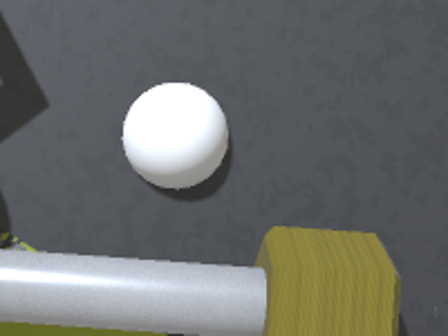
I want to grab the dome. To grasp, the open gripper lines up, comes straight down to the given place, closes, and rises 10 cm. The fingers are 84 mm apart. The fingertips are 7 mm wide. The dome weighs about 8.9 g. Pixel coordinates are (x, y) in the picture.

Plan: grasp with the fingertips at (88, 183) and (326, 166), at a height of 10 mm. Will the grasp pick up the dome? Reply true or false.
false
